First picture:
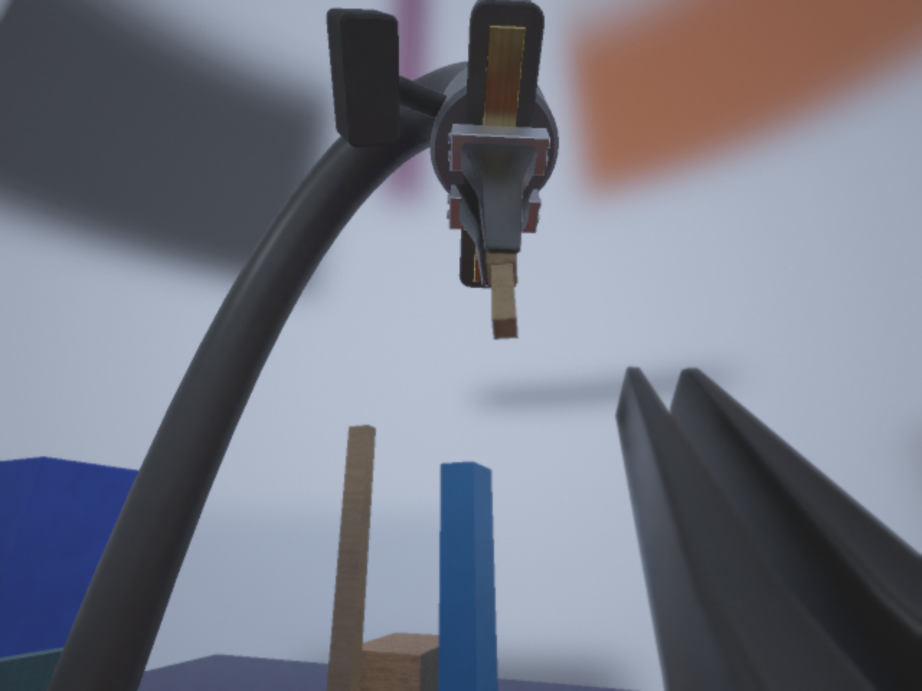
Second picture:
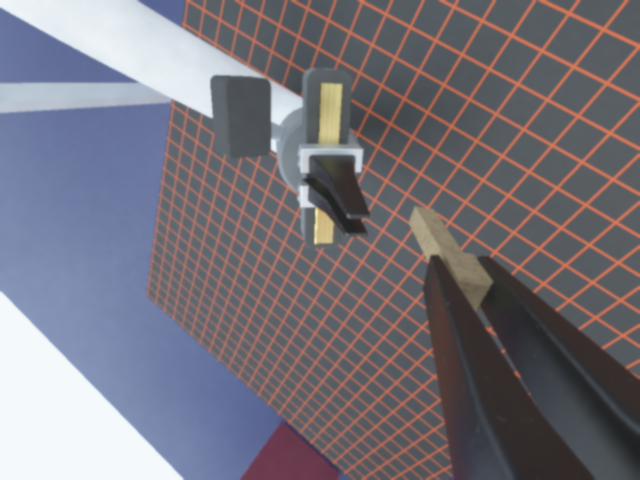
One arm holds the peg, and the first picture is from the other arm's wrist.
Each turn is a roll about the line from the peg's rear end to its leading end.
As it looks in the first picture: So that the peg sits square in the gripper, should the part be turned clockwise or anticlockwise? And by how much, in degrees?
Clockwise, 9.4 deg

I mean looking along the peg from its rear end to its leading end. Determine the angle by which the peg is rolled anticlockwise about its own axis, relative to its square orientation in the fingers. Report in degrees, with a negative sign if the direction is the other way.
-9.4

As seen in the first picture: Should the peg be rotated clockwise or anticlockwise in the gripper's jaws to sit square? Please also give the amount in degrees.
Clockwise, 9.4 deg

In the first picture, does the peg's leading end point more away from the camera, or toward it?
Toward

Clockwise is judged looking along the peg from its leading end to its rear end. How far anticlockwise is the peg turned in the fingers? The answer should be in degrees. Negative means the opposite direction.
+9.4
